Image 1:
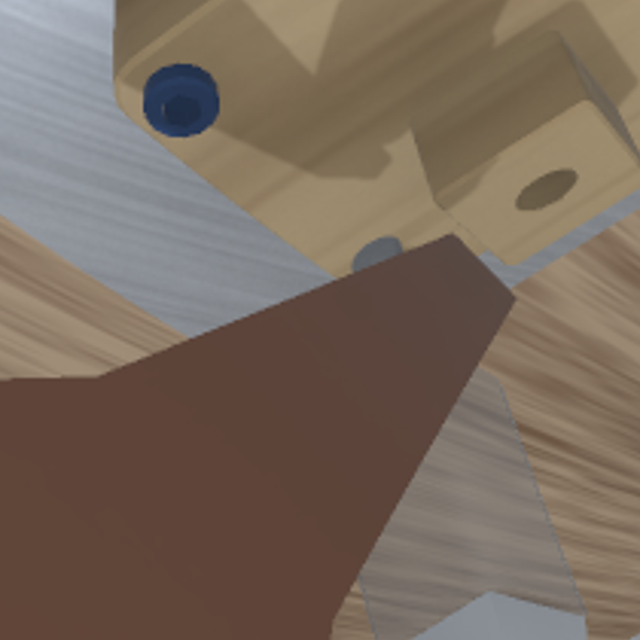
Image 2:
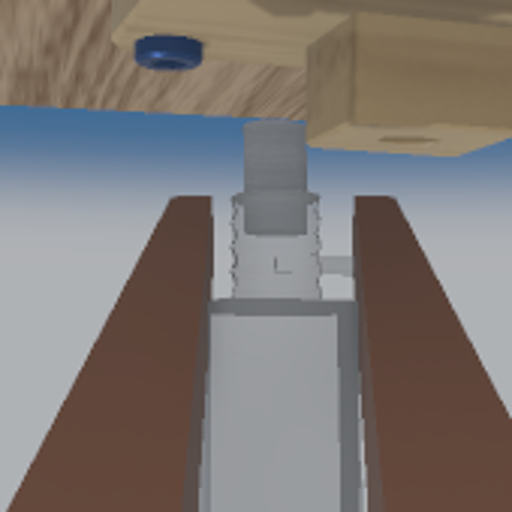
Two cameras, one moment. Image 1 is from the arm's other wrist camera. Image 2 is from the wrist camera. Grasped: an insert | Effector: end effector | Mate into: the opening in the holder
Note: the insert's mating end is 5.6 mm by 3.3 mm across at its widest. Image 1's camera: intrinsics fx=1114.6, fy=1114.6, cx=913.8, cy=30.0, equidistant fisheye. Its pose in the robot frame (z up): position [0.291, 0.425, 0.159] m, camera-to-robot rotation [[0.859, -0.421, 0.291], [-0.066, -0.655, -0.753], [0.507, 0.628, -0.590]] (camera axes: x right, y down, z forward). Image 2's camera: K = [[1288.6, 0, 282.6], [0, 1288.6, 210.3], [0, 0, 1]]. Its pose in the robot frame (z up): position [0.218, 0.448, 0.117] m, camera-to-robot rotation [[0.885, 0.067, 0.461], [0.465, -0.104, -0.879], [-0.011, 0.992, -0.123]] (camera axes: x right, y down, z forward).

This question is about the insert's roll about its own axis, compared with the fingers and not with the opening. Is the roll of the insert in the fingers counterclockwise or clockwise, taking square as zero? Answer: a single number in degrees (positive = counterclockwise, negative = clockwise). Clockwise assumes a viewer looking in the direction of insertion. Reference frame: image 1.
-11
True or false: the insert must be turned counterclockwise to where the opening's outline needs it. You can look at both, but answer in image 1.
False
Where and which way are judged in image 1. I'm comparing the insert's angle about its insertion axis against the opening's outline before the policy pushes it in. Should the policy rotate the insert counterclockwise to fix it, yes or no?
No.
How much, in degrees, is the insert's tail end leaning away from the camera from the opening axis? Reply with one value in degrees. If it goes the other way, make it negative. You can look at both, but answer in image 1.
-5
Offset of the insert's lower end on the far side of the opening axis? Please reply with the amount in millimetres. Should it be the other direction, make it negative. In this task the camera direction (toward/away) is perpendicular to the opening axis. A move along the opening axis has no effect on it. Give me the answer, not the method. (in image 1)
0
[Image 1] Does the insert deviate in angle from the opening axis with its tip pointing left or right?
right
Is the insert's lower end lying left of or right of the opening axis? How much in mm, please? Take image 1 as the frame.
17 mm left
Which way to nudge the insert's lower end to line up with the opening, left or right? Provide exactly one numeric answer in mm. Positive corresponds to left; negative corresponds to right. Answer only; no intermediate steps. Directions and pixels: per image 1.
-17
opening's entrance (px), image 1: (547, 191)
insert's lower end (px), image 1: (375, 254)
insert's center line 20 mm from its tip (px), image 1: (423, 442)
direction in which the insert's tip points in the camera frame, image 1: [-0.48, -0.58, 0.66]
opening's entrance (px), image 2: (410, 141)
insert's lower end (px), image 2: (274, 125)
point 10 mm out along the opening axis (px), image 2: (410, 245)
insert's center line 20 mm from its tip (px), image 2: (277, 354)
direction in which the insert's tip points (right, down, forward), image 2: [-0.01, -0.98, 0.20]
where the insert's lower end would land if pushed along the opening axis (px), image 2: (274, 118)
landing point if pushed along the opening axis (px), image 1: (374, 249)
